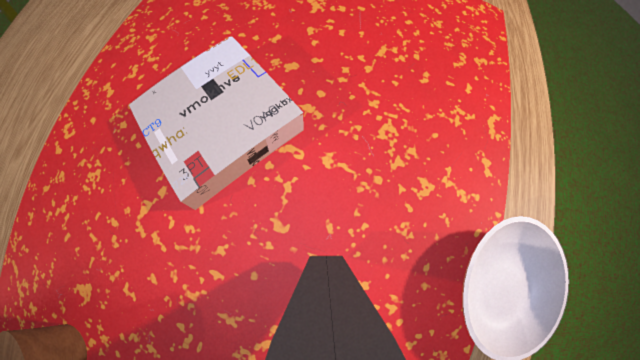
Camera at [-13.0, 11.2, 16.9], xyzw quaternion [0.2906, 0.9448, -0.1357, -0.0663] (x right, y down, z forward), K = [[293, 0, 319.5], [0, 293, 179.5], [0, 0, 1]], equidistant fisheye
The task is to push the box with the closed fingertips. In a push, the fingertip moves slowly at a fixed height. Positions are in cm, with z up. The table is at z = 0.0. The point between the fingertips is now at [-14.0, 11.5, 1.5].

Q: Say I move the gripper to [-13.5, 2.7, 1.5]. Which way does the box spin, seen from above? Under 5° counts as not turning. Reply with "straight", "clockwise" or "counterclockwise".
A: straight

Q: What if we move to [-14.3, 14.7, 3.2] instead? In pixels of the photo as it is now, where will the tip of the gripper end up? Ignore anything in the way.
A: [373, 310]

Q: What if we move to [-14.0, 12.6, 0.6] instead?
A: [335, 278]
